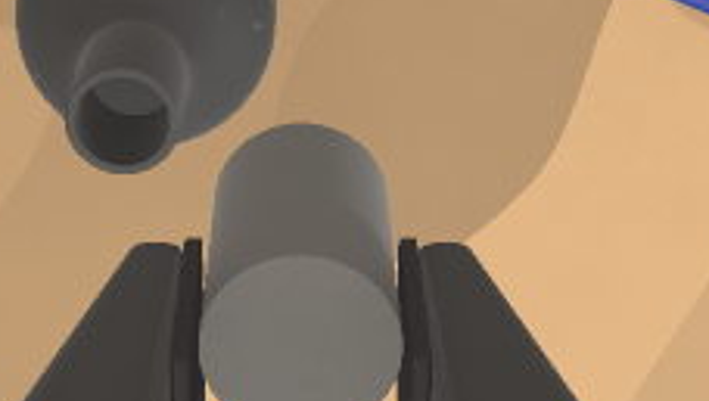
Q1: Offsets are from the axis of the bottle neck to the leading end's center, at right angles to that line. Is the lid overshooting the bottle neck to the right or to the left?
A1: right
